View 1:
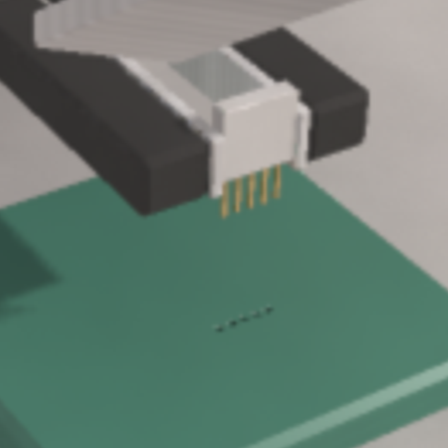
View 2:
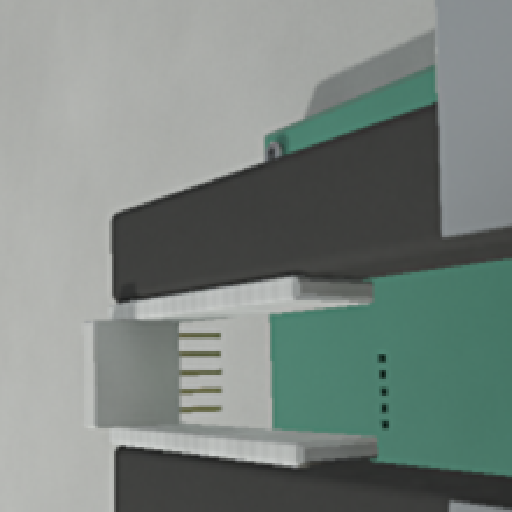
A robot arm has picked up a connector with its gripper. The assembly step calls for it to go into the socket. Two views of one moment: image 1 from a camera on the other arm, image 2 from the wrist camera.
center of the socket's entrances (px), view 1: (243, 318)
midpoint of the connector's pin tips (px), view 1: (249, 206)
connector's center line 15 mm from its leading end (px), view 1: (254, 126)
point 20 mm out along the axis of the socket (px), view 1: (249, 223)
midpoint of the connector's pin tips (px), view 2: (220, 372)
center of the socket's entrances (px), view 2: (383, 391)
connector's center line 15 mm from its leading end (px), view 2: (126, 373)
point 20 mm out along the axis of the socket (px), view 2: (281, 394)
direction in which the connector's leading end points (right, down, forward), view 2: [0.84, 0.01, 0.54]
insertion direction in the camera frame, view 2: [0.84, 0.01, 0.54]
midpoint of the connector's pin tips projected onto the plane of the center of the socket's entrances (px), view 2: (362, 369)
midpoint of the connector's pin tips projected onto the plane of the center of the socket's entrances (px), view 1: (242, 339)
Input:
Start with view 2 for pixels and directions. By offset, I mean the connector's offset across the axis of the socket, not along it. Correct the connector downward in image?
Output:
Yes
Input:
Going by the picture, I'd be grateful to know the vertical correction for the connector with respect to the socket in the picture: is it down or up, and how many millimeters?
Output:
Down, 3.4 mm
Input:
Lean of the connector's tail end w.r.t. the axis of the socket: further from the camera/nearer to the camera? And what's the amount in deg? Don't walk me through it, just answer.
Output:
0 degrees
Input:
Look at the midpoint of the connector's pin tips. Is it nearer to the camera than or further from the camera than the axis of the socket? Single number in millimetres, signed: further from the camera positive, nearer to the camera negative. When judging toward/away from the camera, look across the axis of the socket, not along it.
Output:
4.5
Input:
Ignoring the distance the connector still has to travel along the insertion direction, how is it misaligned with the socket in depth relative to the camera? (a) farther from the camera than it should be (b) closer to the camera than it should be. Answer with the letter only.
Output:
a
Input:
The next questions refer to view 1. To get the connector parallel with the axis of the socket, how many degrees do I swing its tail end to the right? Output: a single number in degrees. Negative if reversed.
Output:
0
